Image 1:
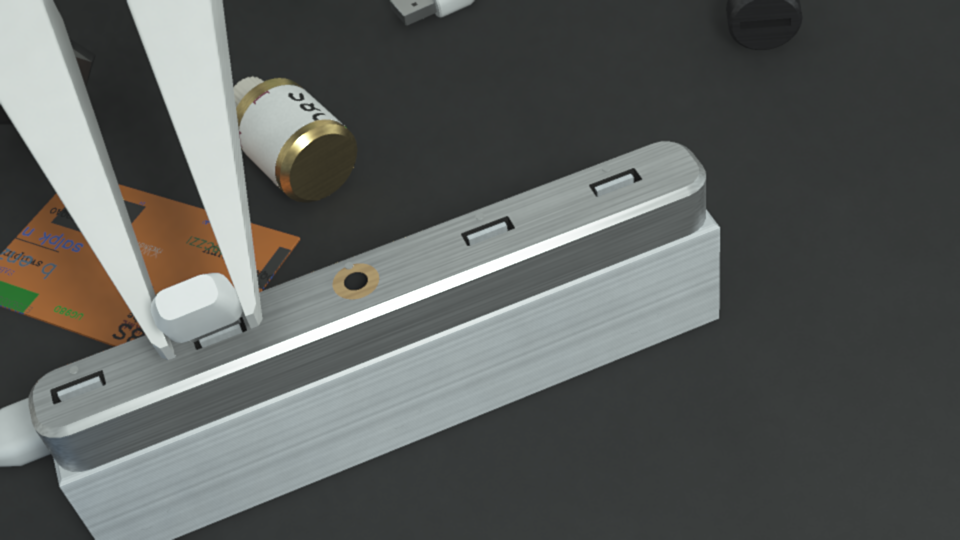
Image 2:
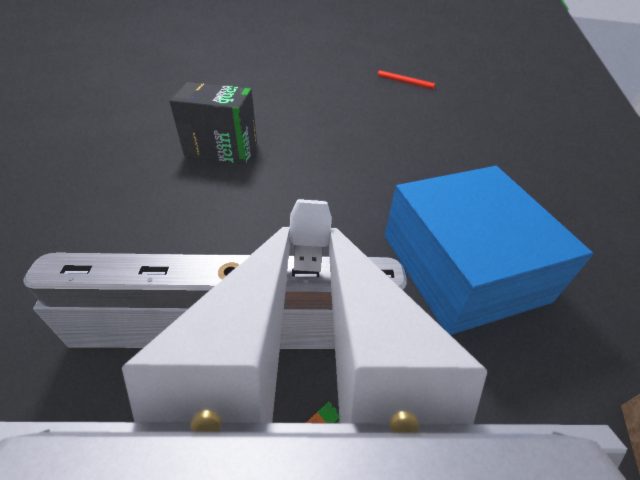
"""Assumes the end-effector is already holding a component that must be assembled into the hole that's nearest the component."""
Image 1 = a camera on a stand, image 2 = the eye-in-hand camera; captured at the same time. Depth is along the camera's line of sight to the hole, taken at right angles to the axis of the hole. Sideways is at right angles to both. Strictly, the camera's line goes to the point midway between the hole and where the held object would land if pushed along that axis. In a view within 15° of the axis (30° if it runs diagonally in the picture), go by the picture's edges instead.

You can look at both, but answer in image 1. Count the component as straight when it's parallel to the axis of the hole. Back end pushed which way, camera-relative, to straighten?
Away from the camera.
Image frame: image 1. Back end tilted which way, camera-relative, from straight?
Toward the camera.
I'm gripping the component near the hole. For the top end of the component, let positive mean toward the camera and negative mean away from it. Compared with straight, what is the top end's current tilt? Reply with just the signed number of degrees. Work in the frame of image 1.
29.5
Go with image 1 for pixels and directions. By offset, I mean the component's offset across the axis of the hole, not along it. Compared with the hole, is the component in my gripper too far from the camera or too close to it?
It's too far from the camera.
